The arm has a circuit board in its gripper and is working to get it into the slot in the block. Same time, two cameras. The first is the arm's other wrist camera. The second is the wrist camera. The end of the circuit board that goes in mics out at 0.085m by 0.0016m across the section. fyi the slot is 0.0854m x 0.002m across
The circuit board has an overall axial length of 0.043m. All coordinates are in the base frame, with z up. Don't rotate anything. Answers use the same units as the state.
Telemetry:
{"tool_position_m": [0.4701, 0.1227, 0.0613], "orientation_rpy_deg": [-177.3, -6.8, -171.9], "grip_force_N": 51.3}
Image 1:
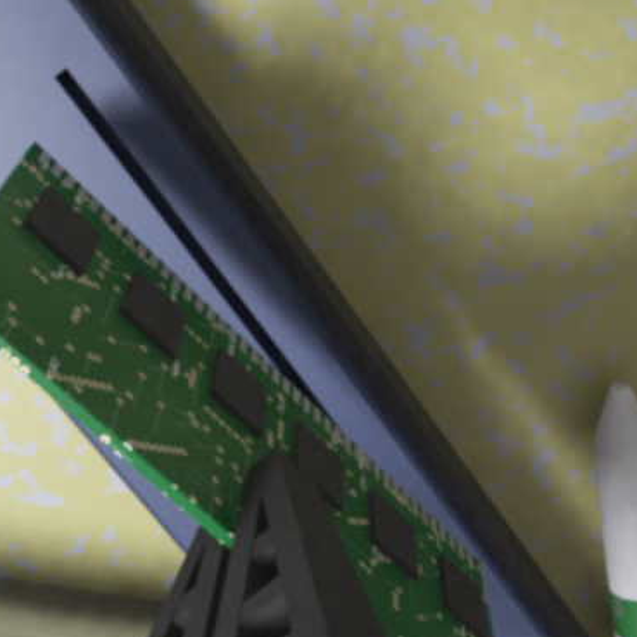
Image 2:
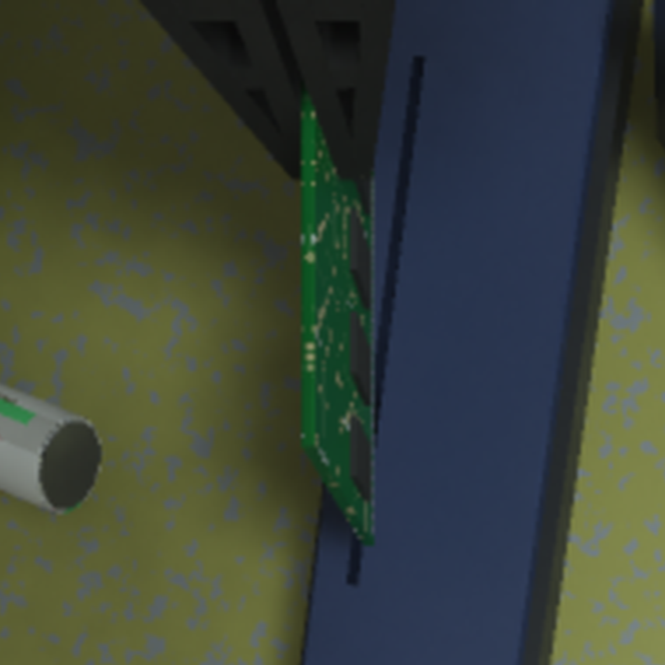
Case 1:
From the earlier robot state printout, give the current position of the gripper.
[0.4701, 0.1227, 0.0613]
